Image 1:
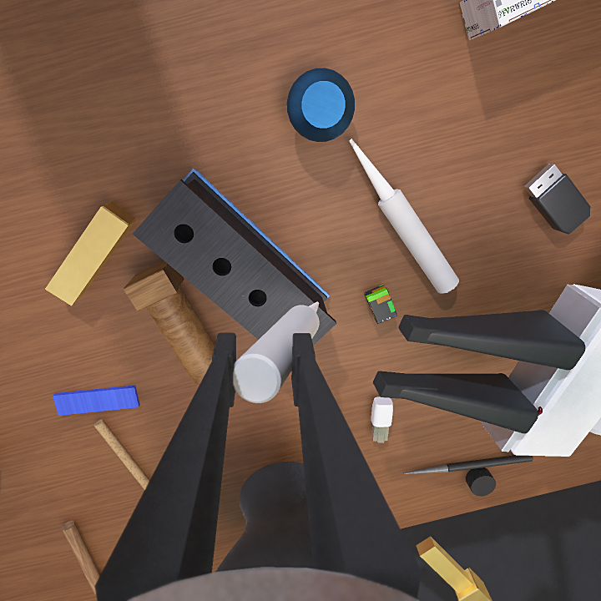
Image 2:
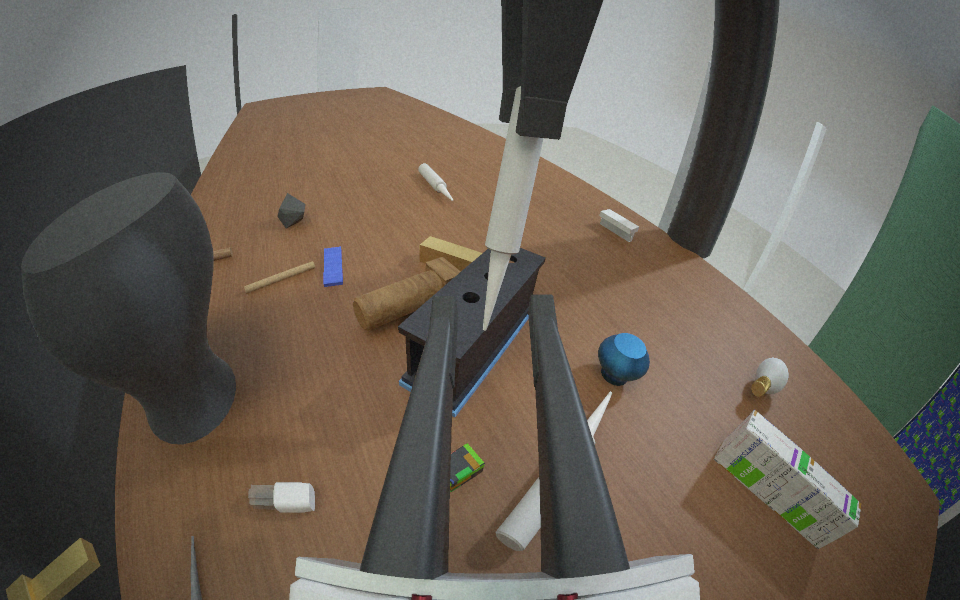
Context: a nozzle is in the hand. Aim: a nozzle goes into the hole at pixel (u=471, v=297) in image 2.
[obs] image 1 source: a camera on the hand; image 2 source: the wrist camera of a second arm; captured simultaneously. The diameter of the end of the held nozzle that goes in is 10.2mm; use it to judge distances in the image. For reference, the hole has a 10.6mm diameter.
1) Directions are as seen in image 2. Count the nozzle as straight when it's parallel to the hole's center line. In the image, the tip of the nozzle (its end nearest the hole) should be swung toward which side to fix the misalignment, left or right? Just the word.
right
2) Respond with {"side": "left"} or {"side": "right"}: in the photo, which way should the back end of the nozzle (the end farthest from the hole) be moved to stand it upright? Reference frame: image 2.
{"side": "left"}
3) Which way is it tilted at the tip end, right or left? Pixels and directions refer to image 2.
left
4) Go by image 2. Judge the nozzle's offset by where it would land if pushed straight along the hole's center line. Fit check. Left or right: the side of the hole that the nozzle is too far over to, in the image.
Right
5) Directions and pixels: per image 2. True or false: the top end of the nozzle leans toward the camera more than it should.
False
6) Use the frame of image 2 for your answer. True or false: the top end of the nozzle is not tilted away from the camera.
False
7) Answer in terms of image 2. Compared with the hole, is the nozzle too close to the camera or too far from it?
Too close
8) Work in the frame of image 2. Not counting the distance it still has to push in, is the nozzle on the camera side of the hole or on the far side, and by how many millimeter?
On the camera side, 33 mm.
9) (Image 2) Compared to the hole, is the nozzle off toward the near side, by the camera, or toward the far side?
Toward the near side, 33 mm.
